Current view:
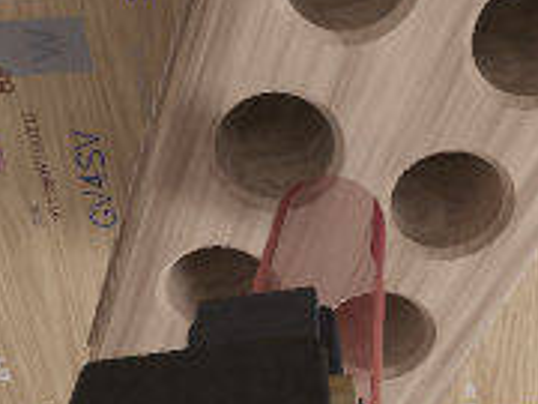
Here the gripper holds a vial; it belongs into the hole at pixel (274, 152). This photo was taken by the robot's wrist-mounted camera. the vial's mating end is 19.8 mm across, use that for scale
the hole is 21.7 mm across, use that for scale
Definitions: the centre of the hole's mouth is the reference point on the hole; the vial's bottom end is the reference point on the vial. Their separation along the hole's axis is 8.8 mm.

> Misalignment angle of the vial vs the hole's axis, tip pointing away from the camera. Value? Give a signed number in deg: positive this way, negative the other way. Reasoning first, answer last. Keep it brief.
If it were straight, the vial would be seen about 34° from end-on
It's seen about 24° from end-on
Its tail end leans 34 - 24 = 10° closer to the camera, so its tip points farther from the camera
=> 10
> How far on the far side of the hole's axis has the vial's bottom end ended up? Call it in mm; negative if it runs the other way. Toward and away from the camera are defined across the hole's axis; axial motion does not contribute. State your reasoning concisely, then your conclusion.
Tip at (329, 225), hole at (274, 152)
Gap along the axis ≈ 8.8 mm
Pushed straight in, it lands at (327, 199)
Its miss has a component of 49.4 px farther from the camera
Scale that way ≈ 4.76 px/mm
Offset = 49.4 / 4.76 = 10.4 mm
=> 10.4
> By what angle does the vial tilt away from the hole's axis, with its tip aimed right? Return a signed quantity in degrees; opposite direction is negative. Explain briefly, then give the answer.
Tip at (329, 225)
20 mm back along its center line: (321, 276)
If it were straight, that would be at (335, 295)
The difference has a component of 14.0 px left
At about 6.3 px/mm, that's 14.0 / 6.3 = 2.2 mm
Its tail end leans asin(2.2 / 20) = 6° that way, so its tip points right
=> 6
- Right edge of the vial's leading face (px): (380, 225)
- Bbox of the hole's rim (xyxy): [214, 96, 335, 203]
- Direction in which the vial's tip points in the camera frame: [0.09, -0.45, 0.89]
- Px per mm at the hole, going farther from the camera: 4.9
